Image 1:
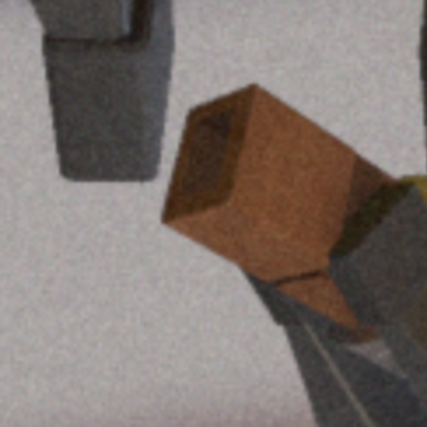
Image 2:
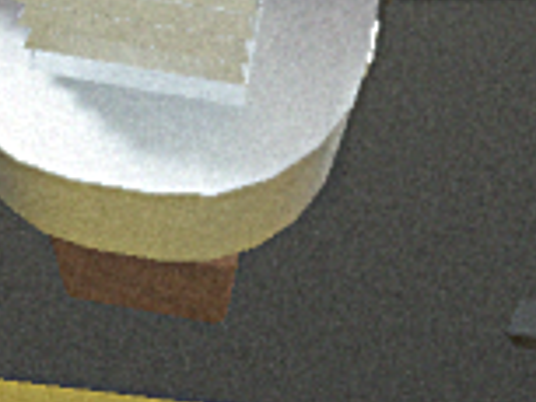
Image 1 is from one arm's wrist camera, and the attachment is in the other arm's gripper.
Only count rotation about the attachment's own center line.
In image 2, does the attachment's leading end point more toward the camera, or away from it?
Away

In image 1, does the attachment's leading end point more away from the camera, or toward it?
Toward

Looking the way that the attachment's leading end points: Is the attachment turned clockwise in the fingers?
Yes

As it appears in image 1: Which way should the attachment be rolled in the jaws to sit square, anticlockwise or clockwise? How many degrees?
9° clockwise

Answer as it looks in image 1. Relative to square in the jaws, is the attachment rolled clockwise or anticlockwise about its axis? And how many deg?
9° anticlockwise
